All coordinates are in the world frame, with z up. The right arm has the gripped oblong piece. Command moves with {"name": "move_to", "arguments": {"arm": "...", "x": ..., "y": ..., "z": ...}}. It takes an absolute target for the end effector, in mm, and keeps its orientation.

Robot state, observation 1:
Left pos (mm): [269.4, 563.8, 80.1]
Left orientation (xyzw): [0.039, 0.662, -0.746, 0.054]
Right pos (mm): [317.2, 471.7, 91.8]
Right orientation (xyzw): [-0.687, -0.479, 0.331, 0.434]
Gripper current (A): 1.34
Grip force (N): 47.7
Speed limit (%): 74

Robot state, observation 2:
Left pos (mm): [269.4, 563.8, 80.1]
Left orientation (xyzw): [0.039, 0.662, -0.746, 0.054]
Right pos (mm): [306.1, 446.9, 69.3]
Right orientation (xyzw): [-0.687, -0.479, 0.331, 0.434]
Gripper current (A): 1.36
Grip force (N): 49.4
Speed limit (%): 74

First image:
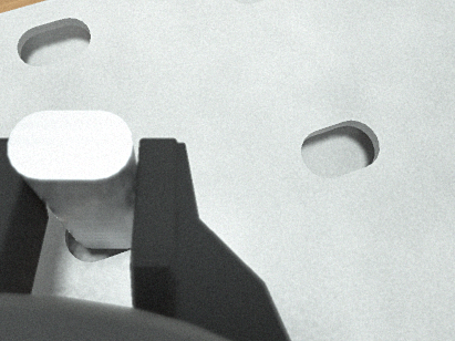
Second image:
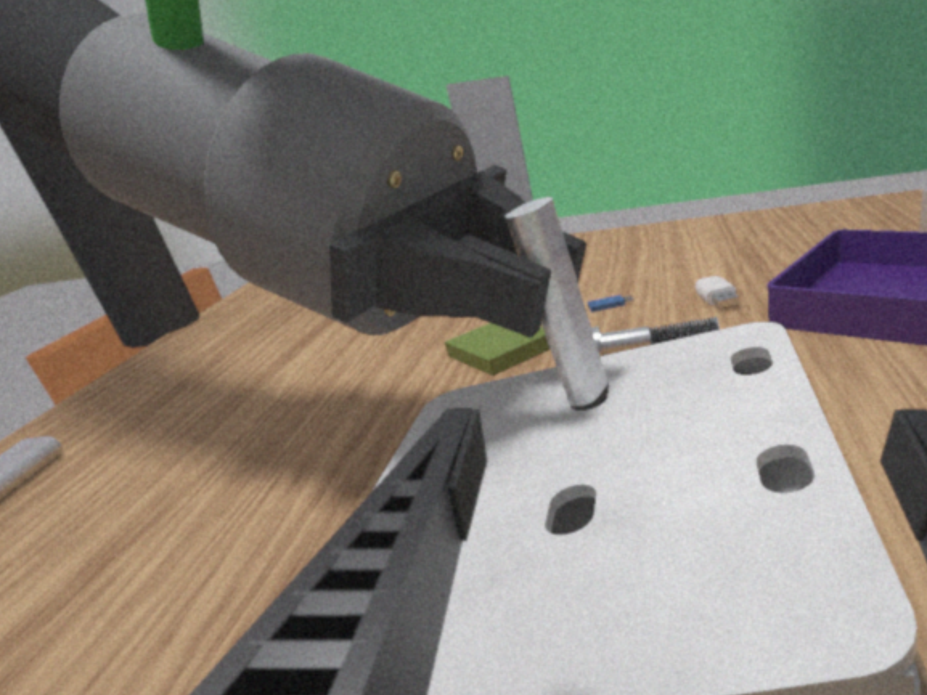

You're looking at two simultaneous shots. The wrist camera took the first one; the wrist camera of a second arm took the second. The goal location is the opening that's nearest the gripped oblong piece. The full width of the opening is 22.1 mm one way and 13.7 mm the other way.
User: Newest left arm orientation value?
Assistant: [0.039, 0.662, -0.746, 0.054]
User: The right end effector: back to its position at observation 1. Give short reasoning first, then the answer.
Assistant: Now at [306.1, 446.9, 69.3]
Move by [11.1, 24.8, 22.5]
x: 306.1 + 11.1 = 317.2
y: 446.9 + 24.8 = 471.7
z: 69.3 + 22.5 = 91.8
Answer: {"name": "move_to", "arguments": {"arm": "right", "x": 317.2, "y": 471.7, "z": 91.8}}
